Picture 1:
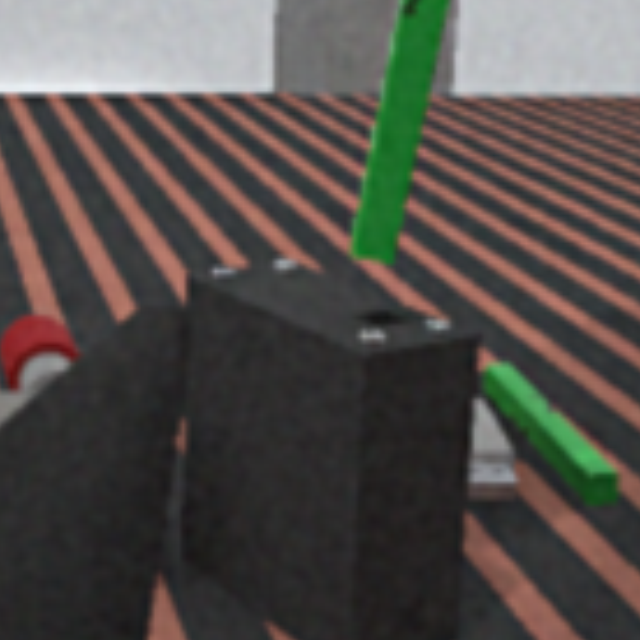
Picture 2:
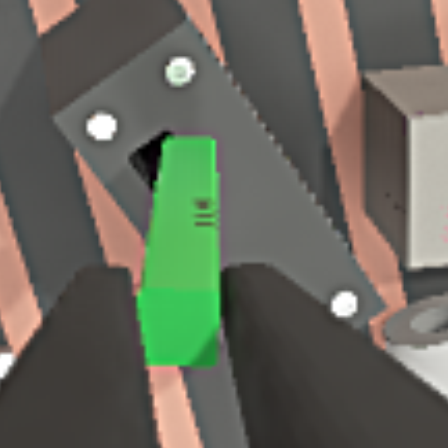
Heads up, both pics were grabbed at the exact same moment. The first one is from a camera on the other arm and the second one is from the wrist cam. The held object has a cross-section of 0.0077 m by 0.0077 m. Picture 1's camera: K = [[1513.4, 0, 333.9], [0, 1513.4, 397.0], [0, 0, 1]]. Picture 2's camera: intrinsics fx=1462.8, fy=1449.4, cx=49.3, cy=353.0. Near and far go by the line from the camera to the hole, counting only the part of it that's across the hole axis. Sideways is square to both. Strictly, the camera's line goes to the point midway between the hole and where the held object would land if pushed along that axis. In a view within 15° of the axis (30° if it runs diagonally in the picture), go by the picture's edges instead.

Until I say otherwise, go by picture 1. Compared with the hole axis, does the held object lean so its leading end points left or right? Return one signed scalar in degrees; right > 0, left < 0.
-8
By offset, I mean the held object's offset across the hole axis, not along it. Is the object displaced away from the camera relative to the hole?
No
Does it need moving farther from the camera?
Yes.
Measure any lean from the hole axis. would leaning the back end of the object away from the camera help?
yes
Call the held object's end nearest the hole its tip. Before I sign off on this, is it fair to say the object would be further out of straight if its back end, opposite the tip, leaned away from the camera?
No
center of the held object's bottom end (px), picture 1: [372, 253]
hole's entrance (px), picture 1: [382, 318]
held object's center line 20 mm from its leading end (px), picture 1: [395, 143]
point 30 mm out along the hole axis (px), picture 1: [392, 151]
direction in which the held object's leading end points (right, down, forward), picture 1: [-0.18, 0.89, 0.41]
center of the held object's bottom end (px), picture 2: [188, 163]
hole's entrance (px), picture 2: [161, 162]
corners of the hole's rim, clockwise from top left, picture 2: [125, 157], [168, 127], [196, 167], [154, 195]
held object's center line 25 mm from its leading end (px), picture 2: [186, 200]
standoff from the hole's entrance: 12.6 mm
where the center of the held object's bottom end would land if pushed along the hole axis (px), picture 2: [178, 140]
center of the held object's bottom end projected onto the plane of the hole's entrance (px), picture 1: [368, 323]
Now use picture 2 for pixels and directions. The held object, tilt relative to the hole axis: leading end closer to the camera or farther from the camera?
farther
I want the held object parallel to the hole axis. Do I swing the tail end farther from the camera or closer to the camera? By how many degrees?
8° farther
